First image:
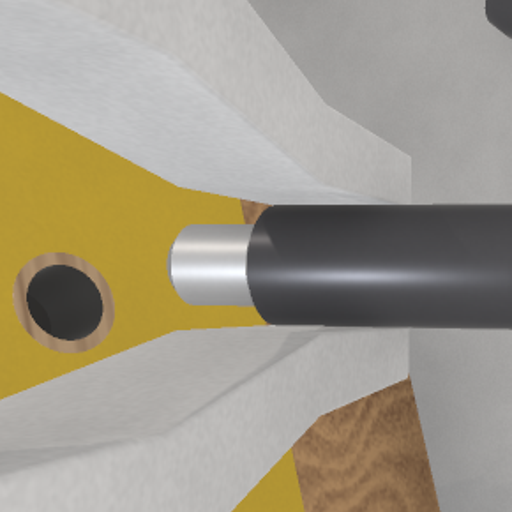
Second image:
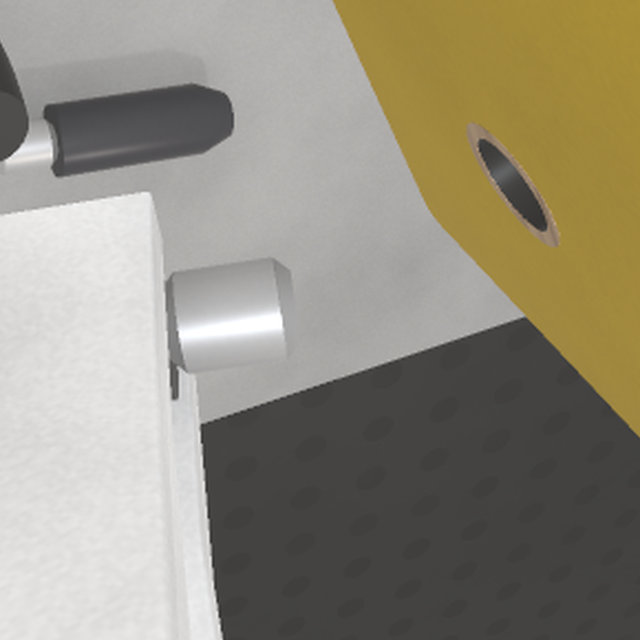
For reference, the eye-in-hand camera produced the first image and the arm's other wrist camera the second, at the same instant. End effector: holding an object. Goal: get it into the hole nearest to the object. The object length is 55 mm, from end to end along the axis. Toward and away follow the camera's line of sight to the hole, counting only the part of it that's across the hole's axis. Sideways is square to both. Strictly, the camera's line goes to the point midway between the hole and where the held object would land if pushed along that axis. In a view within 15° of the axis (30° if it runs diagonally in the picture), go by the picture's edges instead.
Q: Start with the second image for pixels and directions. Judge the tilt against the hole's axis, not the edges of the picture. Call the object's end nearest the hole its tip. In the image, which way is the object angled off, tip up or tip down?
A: Tip down
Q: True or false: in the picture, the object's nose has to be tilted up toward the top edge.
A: True
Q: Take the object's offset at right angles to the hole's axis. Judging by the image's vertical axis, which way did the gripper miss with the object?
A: Up
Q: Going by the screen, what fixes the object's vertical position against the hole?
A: Bring it lower
